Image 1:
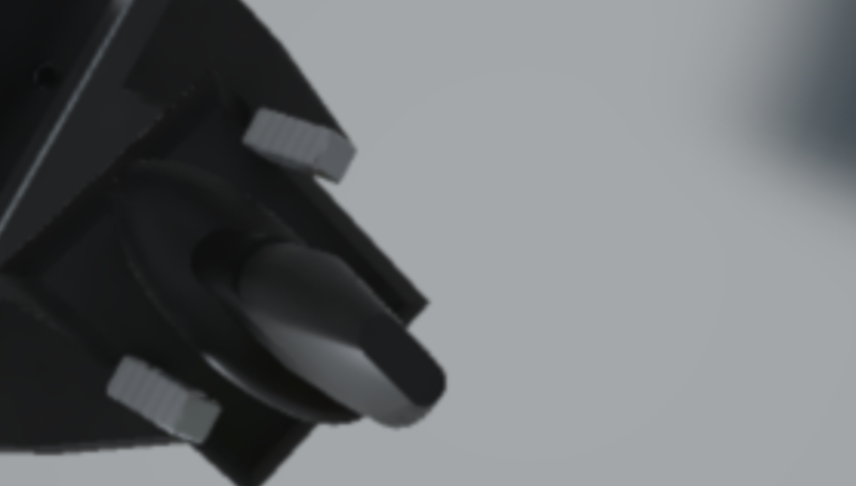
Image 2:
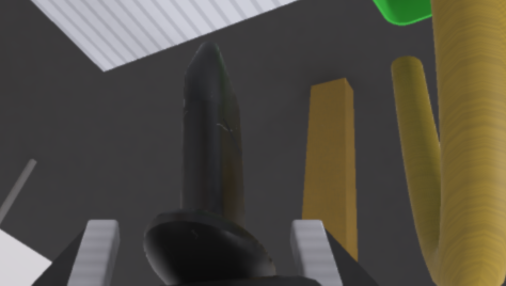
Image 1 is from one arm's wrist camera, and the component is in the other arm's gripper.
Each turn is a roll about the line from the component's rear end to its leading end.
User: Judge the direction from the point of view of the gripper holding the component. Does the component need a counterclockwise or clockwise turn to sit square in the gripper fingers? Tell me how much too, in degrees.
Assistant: clockwise, 17°
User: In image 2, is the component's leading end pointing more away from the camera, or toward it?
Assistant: away
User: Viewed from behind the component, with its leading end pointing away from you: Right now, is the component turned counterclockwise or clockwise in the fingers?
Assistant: counterclockwise
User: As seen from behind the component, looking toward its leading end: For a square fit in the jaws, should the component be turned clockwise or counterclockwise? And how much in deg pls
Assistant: clockwise, 17°
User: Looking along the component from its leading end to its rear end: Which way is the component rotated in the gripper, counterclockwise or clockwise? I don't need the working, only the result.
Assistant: clockwise
